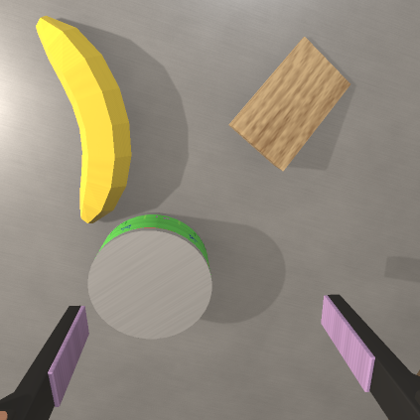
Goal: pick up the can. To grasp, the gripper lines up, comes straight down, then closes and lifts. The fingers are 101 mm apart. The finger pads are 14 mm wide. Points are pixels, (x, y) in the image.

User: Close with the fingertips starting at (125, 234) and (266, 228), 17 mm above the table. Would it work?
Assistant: No.
